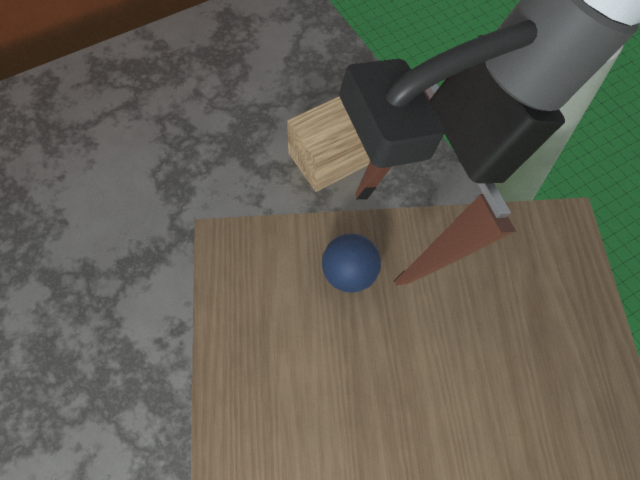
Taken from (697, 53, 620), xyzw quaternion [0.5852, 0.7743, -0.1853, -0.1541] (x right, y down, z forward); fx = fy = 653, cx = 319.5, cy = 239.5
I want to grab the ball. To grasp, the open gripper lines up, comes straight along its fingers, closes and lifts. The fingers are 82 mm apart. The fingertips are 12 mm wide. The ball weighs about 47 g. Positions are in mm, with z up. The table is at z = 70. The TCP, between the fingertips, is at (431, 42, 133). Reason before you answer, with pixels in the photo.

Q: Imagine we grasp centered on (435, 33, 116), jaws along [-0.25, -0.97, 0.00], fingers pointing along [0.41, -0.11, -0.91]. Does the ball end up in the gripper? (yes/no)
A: Open fingertips: (325, 227) and (408, 270)
Their height above the table: 46 mm
Way in: clear.
The fingers overlap it by 5 mm from their tips.
They meet a corner or a slope.
That's too steep for friction to hold.
Answer: no
